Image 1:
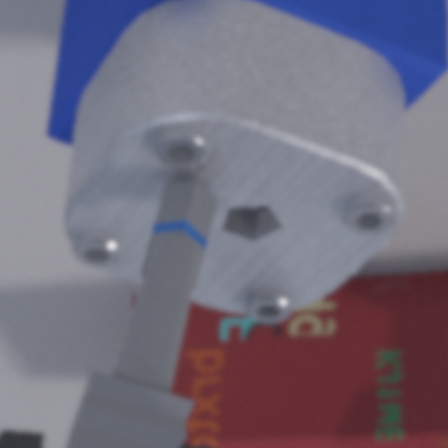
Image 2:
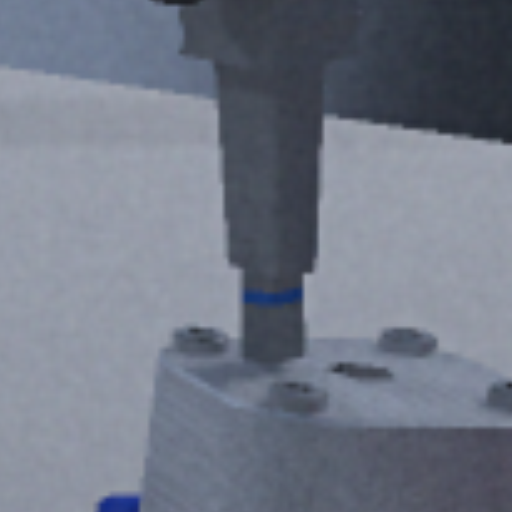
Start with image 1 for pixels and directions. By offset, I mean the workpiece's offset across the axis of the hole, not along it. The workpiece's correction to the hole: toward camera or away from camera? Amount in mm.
Away from camera, 5.4 mm.

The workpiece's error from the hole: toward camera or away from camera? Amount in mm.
Toward camera, 5.4 mm.

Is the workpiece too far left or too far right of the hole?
left

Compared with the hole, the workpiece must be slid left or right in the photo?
Right

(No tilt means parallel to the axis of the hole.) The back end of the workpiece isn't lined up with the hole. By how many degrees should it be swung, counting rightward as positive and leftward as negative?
+8°

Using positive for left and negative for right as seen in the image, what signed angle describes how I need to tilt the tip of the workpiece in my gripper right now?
8°

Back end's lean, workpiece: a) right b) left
b

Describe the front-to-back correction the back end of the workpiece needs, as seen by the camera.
Leaning away from the camera

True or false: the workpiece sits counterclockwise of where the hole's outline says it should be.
True.
